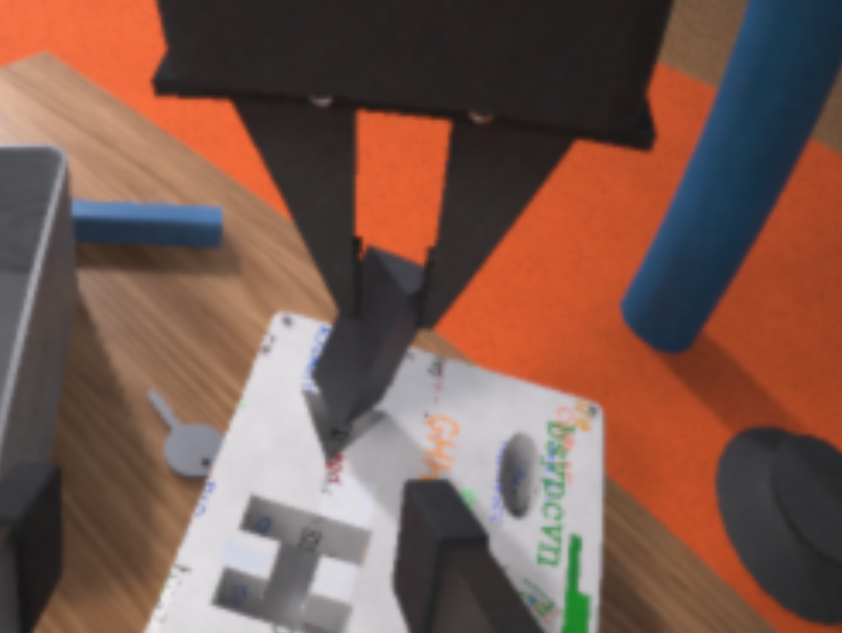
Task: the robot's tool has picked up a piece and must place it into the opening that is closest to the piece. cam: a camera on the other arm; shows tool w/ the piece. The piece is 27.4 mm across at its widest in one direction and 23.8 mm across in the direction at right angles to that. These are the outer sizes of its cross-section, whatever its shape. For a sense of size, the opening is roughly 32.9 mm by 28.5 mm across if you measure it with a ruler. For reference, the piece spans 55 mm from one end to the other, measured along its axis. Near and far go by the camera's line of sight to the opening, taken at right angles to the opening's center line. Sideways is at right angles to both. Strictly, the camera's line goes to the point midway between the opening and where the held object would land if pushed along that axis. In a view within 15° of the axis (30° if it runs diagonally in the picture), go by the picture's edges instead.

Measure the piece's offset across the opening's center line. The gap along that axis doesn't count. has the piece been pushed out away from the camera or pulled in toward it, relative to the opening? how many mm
pushed out away from the camera, 4.2 mm

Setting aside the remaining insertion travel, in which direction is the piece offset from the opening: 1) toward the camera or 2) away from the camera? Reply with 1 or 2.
2

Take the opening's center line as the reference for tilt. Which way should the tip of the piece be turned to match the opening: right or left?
Right

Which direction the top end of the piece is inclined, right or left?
It is inclined to the right.

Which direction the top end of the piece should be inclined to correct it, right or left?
It should be inclined to the left.

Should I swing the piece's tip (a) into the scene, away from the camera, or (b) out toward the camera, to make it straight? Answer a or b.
a

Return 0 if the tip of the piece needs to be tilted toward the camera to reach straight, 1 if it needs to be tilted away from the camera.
1

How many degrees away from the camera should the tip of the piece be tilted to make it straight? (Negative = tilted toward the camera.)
14°
